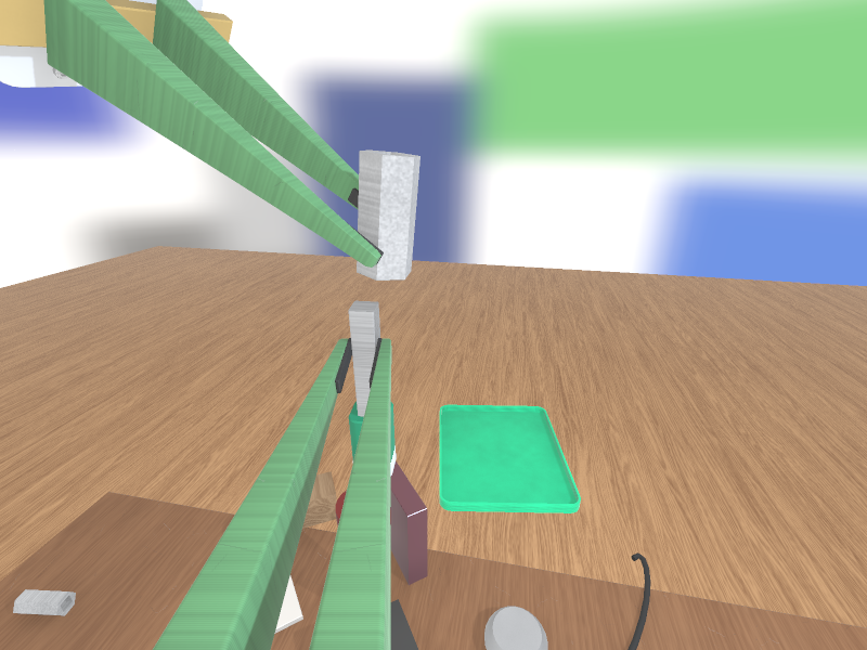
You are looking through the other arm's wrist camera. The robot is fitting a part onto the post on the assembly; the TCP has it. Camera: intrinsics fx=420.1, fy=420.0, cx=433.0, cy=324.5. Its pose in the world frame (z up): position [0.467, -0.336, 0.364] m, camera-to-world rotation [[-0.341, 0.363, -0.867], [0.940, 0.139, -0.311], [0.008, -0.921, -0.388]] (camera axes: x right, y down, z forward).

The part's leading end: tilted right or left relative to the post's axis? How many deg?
left, 5°
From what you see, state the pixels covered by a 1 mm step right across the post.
2.7
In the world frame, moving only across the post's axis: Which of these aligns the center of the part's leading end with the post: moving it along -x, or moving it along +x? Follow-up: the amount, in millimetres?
+x, 5.2 mm
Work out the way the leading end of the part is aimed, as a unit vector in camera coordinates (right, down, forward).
[-0.10, 0.90, 0.42]
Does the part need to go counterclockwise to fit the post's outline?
Yes
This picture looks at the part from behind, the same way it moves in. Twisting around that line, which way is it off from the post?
Clockwise.
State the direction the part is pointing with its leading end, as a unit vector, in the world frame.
[0.00, -0.10, -1.00]
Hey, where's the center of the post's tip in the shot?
(363, 306)
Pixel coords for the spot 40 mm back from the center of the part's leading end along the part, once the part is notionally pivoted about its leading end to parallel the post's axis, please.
(379, 154)
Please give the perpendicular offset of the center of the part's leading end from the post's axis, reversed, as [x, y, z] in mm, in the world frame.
[5.2, -6.6, -0.2]
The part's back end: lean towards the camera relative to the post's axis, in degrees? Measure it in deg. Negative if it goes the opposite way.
-1
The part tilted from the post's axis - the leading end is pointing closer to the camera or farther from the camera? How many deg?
closer, 1°
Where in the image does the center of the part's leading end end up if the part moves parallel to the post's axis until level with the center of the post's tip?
(385, 303)
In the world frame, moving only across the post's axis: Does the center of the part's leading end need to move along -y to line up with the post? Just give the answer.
yes
